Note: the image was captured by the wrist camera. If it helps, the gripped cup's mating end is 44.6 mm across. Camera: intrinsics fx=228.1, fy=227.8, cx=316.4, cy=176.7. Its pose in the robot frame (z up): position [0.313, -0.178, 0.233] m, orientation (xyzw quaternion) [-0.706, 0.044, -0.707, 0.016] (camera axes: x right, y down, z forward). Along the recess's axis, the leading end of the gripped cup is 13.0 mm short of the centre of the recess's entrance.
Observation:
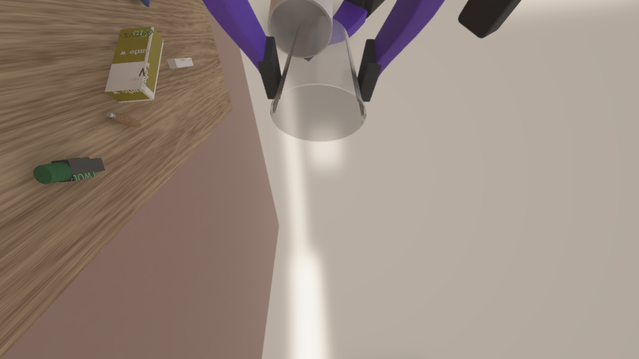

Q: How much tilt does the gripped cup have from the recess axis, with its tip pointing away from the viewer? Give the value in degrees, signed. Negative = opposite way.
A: 1
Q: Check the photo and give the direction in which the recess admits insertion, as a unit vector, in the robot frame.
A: [0.38, 0.92, 0.11]
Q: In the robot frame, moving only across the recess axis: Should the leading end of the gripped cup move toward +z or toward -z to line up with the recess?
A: -z
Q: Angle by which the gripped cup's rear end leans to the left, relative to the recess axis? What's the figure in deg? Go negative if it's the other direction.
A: 0
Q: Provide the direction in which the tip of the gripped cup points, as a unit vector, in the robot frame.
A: [0.39, 0.91, 0.11]
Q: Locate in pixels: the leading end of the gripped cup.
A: (320,44)
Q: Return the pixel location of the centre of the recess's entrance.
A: (300,31)
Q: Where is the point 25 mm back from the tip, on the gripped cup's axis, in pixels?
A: (319,68)
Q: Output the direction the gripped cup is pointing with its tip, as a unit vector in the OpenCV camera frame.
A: [0.03, -0.94, 0.35]
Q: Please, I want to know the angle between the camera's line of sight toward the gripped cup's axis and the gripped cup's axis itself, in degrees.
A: 39
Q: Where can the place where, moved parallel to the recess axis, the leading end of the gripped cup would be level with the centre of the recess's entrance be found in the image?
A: (321,32)
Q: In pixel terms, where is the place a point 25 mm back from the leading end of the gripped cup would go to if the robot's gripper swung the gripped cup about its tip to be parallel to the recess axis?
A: (320,68)
